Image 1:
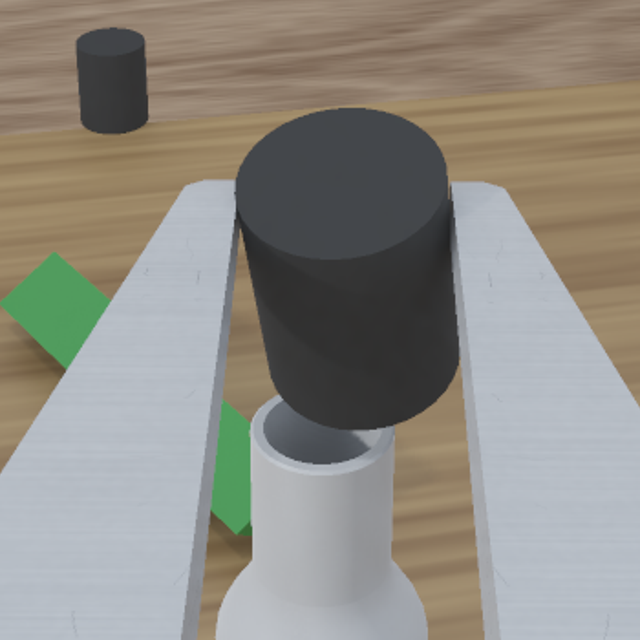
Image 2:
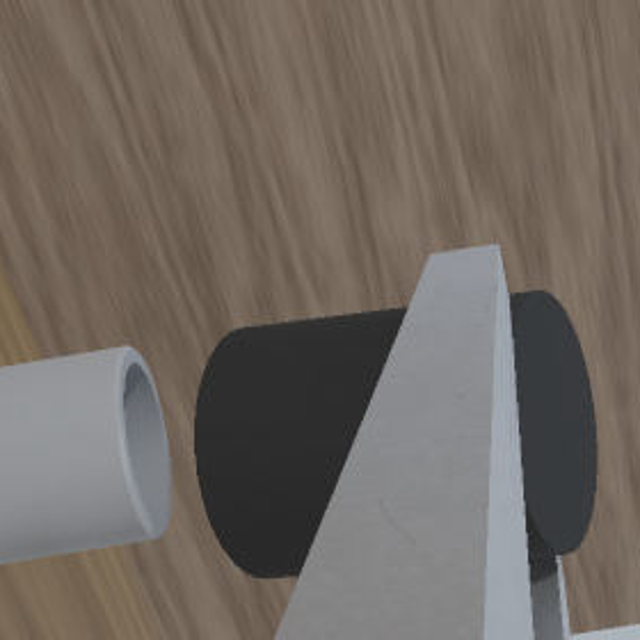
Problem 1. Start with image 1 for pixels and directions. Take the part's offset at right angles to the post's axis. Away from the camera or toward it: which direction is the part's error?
Away from the camera.
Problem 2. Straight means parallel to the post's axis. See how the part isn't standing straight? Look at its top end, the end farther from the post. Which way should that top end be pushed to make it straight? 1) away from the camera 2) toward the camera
1
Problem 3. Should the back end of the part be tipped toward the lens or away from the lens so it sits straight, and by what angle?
Away from the lens, 15.9°
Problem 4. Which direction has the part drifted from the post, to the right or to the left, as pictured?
It has drifted to the right.
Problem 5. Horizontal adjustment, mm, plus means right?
-4 mm
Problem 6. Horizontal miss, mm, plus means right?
4 mm
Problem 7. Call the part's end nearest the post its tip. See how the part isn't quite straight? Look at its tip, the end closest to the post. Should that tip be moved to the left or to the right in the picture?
Left
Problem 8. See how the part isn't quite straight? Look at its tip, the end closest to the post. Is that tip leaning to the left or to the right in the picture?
Right
